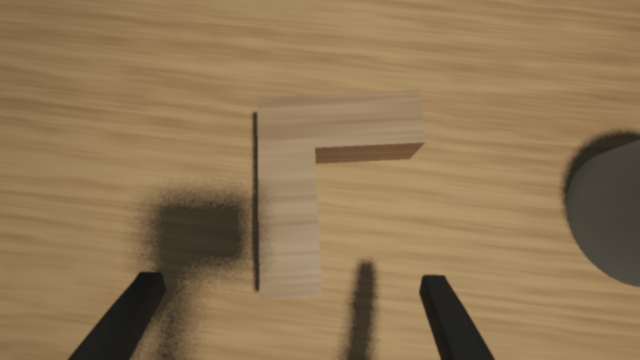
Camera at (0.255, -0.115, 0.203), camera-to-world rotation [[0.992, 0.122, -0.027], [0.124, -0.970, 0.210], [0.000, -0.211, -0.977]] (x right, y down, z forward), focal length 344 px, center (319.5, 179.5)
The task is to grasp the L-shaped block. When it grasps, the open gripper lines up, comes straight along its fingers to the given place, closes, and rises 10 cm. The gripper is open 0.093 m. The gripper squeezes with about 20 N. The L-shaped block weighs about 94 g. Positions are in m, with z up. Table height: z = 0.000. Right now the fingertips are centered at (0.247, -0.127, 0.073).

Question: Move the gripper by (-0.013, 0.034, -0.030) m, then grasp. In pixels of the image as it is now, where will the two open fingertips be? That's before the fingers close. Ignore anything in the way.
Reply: (181, 199) and (378, 201)

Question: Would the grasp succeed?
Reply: No

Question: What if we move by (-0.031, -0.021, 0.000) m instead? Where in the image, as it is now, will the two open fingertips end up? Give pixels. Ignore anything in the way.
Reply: (66, 332) and (329, 335)
